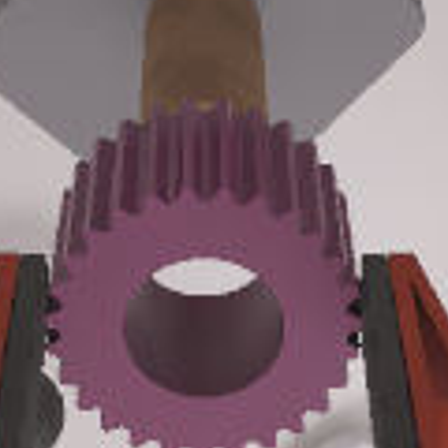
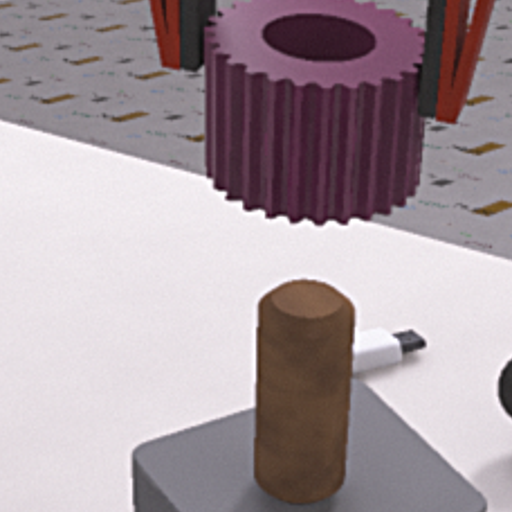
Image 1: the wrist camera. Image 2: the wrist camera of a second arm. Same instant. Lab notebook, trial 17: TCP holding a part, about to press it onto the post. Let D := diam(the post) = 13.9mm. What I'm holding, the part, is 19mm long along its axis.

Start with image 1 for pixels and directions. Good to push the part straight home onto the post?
Yes. It's lined up and straight, so push it straight on.
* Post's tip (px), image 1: (203, 144)
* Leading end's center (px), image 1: (204, 231)
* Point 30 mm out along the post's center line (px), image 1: (204, 285)
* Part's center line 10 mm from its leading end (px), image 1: (204, 282)
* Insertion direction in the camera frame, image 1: [0.00, -0.50, 0.87]
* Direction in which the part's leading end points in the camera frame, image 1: [0.00, -0.50, 0.87]
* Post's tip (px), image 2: (307, 297)
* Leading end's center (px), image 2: (313, 171)
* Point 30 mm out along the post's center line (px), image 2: (316, 98)
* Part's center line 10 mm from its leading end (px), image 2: (316, 101)
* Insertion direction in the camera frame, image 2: [-0.11, 0.77, 0.63]
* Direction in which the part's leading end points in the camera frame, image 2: [-0.12, 0.76, 0.63]
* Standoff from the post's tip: 19.7 mm
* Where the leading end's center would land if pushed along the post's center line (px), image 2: (307, 298)
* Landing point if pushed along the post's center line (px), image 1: (203, 143)
